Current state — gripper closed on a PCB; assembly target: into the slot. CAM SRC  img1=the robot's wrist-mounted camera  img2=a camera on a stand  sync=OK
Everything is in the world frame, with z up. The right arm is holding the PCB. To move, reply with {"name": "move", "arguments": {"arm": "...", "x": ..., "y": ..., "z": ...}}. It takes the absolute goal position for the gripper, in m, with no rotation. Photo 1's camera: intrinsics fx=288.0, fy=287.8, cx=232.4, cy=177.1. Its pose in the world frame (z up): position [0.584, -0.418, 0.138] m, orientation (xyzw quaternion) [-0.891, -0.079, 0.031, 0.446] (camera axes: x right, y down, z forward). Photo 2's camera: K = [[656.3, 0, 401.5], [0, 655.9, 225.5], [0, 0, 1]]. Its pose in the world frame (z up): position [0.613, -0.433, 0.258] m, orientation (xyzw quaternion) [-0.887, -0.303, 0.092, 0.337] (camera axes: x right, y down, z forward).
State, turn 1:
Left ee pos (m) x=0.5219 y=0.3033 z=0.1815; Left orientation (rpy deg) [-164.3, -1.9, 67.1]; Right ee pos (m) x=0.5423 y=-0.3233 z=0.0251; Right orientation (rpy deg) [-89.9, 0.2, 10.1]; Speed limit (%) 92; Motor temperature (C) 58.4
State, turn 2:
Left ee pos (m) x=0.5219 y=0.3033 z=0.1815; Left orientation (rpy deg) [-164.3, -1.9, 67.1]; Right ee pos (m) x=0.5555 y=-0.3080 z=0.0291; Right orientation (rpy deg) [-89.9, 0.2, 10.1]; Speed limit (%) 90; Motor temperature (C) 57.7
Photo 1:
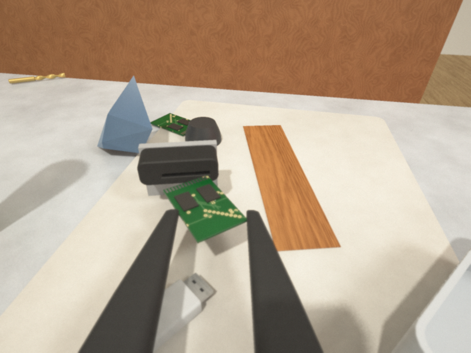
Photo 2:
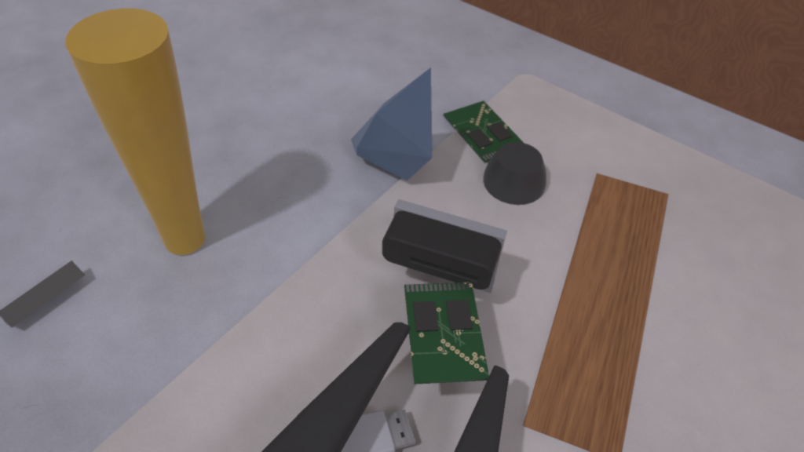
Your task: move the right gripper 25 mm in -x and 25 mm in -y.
{"name": "move", "arguments": {"arm": "right", "x": 0.5305, "y": -0.3330, "z": 0.0291}}
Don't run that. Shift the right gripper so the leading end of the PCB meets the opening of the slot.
{"name": "move", "arguments": {"arm": "right", "x": 0.5533, "y": -0.3008, "z": 0.0303}}
